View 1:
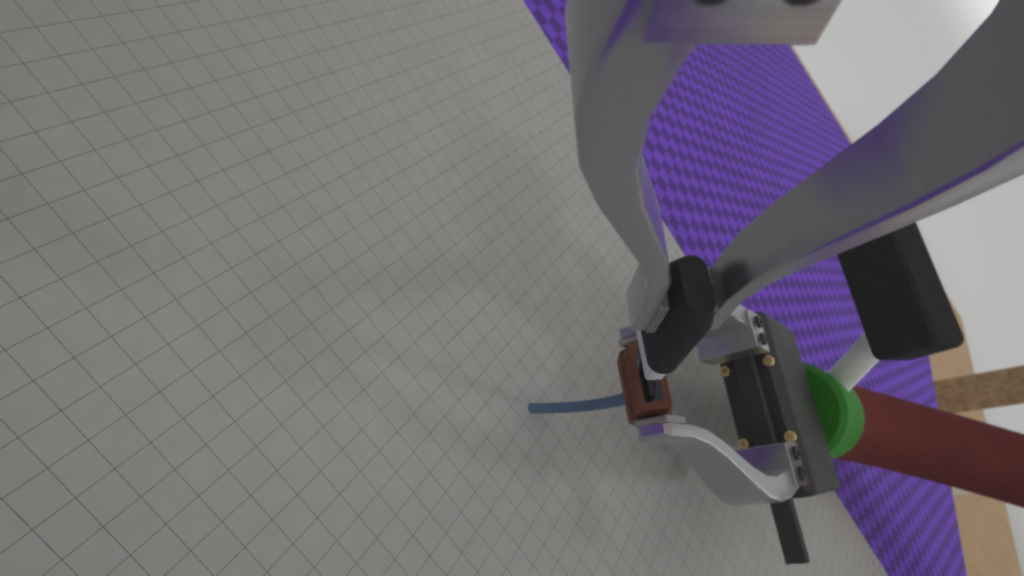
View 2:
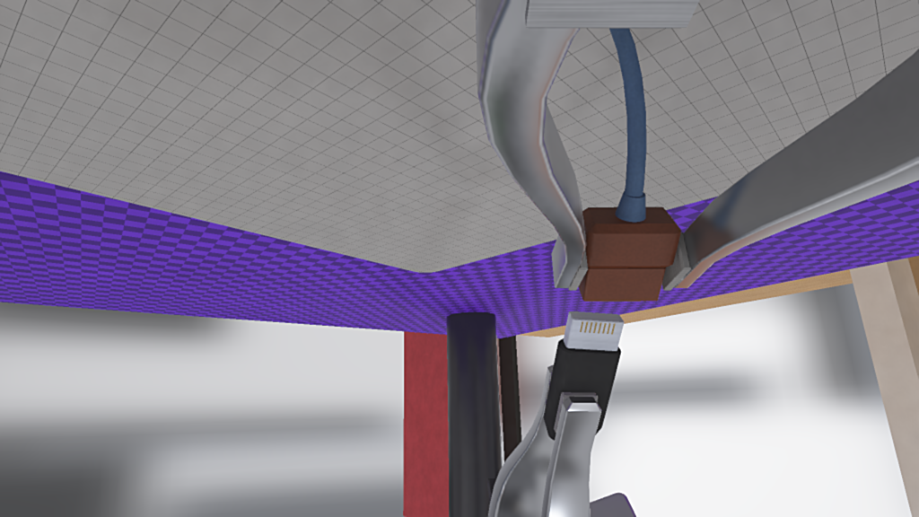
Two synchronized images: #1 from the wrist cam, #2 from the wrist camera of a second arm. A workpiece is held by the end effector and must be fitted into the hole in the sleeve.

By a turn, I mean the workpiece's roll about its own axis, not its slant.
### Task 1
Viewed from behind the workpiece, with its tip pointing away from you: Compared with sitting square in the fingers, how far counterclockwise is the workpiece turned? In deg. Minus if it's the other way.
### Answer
3.4
